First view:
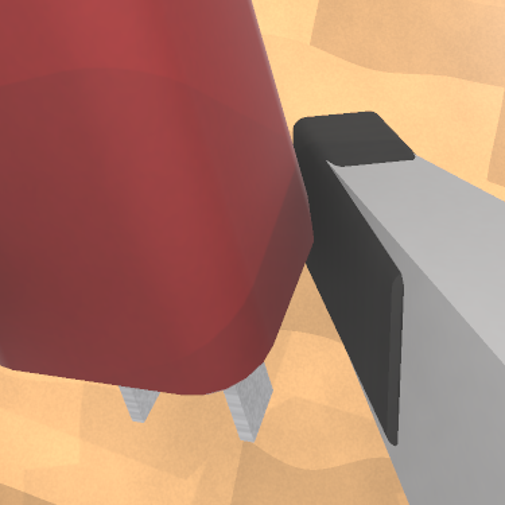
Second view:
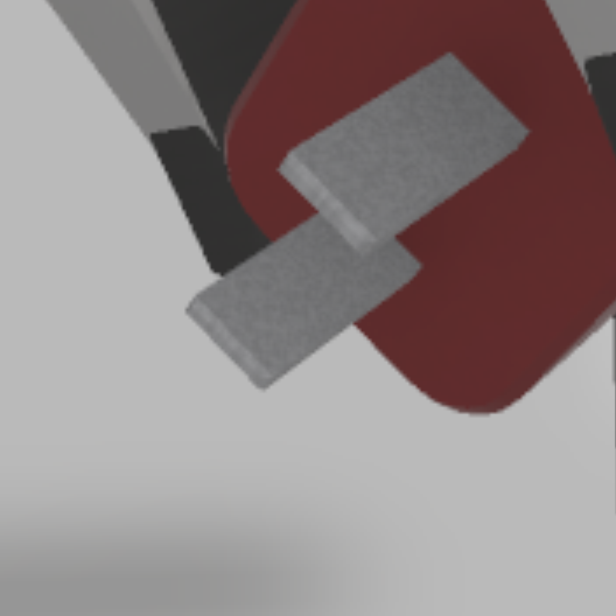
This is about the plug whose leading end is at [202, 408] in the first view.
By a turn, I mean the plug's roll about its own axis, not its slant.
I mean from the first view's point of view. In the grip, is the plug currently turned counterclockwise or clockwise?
Clockwise
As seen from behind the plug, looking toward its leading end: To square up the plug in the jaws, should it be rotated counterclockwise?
Yes
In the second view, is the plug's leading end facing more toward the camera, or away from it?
Toward
